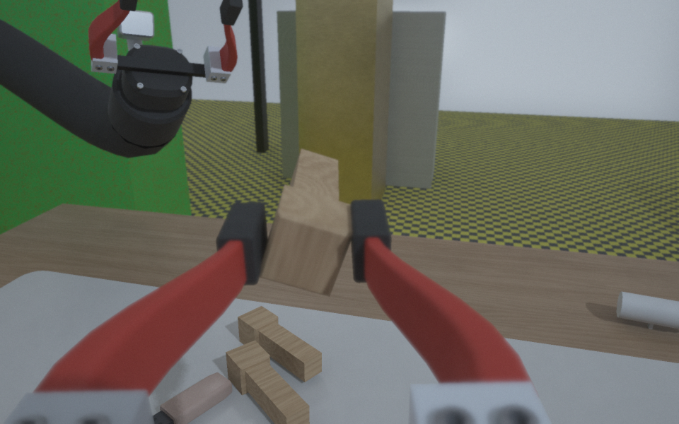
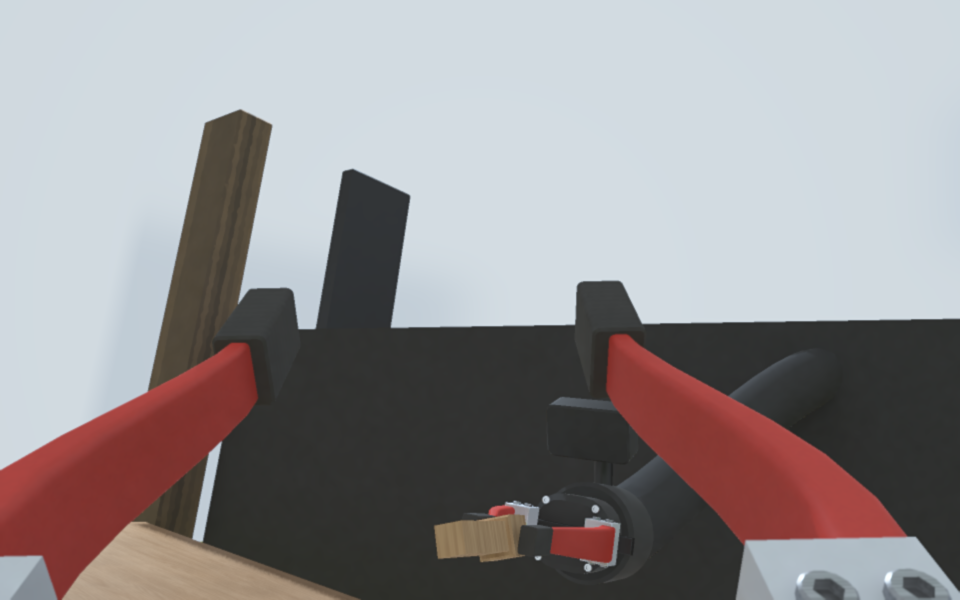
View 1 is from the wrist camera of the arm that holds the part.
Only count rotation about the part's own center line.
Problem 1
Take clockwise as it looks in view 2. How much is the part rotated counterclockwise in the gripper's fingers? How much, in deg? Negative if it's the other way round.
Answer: 20
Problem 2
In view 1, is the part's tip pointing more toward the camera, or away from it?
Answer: away
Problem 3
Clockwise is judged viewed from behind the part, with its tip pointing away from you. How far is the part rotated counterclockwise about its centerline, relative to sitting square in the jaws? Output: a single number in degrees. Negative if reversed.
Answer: -20
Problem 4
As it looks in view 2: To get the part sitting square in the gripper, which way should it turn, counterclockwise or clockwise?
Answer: clockwise
